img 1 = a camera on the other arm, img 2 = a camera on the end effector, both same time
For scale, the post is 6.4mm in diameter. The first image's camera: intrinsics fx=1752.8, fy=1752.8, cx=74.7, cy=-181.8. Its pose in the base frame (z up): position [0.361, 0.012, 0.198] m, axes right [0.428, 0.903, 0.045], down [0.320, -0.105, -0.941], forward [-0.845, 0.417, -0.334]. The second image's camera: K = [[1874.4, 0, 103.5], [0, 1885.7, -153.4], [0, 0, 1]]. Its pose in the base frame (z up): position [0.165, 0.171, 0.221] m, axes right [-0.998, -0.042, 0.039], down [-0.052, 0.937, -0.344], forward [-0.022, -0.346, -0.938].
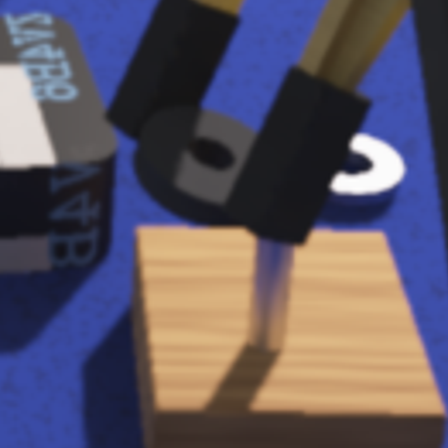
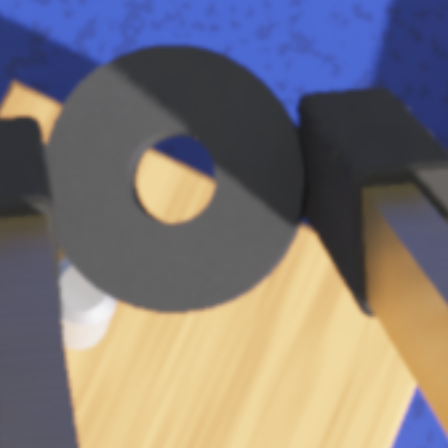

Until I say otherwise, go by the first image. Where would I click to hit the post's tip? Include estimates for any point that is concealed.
(278, 210)

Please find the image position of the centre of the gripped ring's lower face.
(201, 179)

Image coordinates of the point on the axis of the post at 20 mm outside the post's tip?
(289, 97)

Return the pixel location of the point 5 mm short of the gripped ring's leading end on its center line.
(210, 155)

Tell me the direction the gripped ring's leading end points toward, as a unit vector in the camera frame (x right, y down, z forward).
[-0.25, 0.85, 0.45]

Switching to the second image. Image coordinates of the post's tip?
(83, 287)

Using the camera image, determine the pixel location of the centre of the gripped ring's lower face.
(180, 179)

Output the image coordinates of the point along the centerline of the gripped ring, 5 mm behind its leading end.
(171, 176)

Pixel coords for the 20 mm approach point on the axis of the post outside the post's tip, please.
(90, 255)

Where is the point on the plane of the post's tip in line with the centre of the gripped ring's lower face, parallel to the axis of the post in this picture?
(177, 185)

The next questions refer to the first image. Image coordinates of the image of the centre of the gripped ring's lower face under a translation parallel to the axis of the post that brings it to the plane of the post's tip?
(200, 196)

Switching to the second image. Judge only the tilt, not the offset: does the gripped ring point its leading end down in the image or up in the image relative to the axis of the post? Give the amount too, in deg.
7° up

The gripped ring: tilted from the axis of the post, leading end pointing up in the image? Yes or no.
yes

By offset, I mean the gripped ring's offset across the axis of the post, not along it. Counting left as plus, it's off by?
-8.6 mm

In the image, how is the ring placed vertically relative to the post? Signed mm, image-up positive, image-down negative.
+9.1 mm

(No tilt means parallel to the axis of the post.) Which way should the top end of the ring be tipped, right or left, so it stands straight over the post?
It should be tipped right.

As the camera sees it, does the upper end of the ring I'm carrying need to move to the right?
Yes

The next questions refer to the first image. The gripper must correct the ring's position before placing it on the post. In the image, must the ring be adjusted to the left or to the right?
To the right

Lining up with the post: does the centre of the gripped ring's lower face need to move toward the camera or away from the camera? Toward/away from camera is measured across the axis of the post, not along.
toward

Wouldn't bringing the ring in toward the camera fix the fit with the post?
Yes
